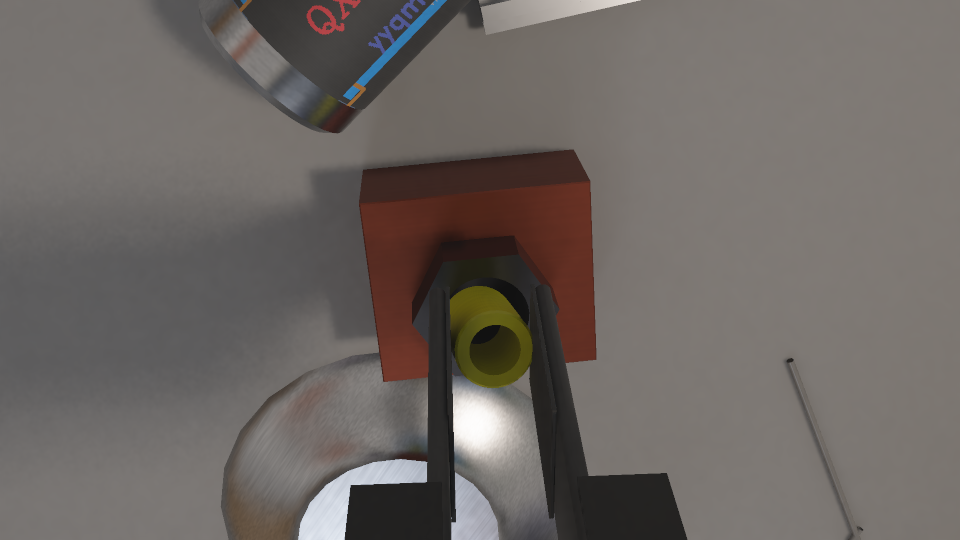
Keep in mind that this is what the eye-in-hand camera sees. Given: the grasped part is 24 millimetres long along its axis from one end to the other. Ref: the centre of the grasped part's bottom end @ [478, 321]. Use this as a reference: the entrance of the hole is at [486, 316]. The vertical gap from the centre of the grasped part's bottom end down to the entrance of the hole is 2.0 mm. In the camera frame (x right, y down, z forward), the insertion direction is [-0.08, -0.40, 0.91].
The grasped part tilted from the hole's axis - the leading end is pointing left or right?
left
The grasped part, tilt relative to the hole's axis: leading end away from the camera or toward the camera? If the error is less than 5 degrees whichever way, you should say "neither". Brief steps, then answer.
If it were straight, the grasped part would be seen about 27° from end-on
It's seen about 16° from end-on
Its tail end leans 27 - 16 = 11° toward the camera, so its leading end points away from the camera
Answer: away
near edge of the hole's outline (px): [480, 278]
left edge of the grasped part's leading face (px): [442, 328]
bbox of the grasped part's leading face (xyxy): [442, 286, 513, 356]
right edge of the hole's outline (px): [528, 310]
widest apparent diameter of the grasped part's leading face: 72 px
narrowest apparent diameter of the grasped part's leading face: 69 px
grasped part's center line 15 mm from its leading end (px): [488, 338]
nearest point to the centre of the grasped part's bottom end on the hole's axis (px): [486, 321]
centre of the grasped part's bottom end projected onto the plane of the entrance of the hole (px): [477, 317]
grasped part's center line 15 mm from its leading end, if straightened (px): [482, 354]
